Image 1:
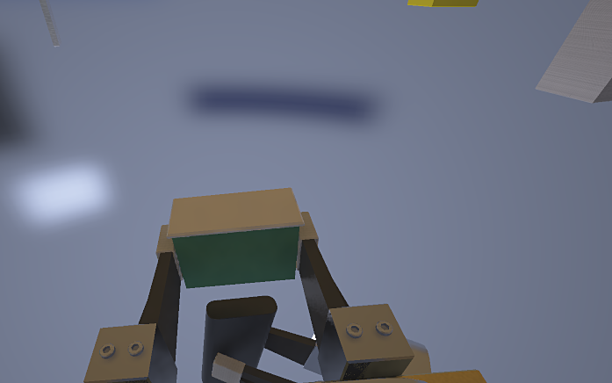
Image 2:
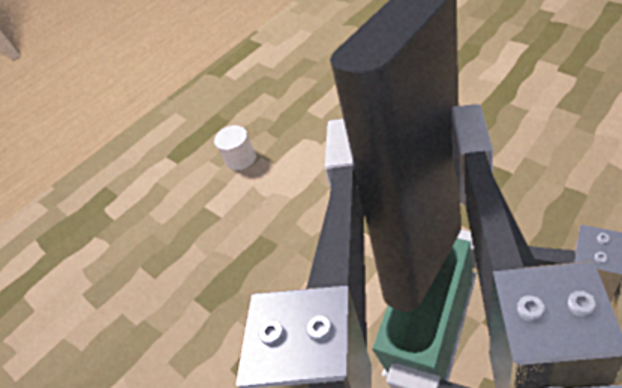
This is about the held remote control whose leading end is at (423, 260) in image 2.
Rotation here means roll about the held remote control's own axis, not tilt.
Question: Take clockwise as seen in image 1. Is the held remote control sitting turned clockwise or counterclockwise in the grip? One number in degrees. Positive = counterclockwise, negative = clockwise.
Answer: 32
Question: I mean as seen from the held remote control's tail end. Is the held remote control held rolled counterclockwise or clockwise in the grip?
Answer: Clockwise
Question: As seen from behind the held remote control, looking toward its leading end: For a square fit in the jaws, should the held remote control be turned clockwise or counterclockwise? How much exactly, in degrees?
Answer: Counterclockwise, 32 degrees
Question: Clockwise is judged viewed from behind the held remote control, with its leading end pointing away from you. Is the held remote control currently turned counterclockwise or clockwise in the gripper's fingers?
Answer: Clockwise
